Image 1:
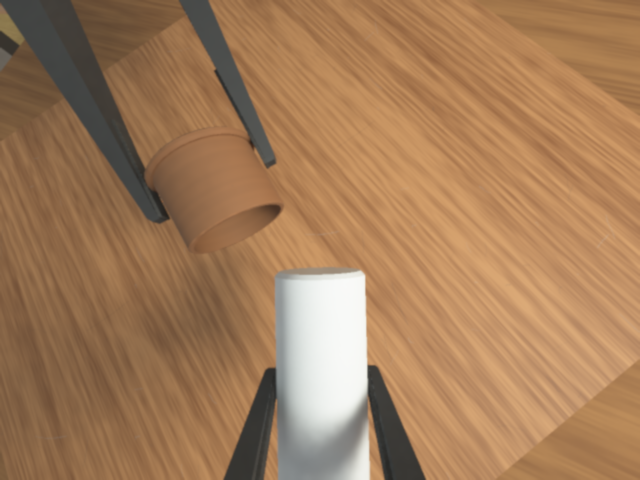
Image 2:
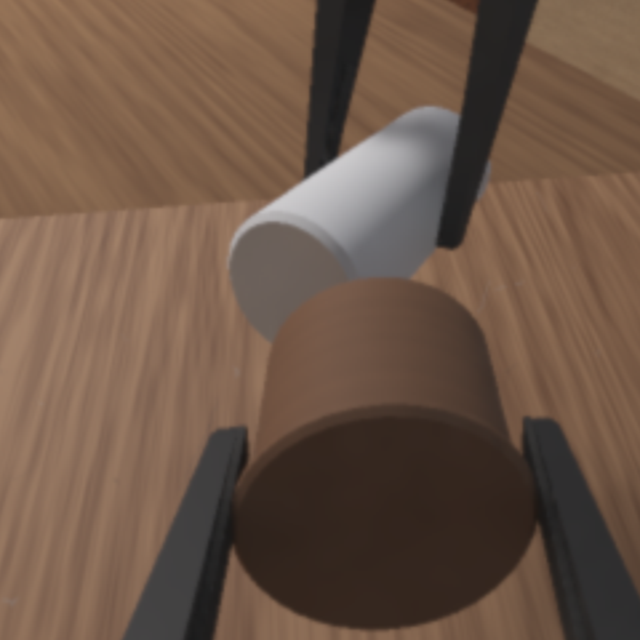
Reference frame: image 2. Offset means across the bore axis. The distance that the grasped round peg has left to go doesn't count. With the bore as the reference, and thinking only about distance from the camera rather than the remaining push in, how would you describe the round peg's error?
Further from the camera than the target
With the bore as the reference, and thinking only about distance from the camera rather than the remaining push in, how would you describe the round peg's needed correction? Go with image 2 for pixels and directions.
Closer to the camera
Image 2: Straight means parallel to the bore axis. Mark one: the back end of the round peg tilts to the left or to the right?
right
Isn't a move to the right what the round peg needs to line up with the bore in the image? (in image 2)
Yes
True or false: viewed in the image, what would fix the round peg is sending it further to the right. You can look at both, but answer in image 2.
True
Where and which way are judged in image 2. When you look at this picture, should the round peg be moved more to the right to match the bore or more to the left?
right
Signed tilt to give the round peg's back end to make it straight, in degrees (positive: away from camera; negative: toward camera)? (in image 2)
-3°
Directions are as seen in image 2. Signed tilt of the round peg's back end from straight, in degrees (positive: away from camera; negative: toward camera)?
+3°
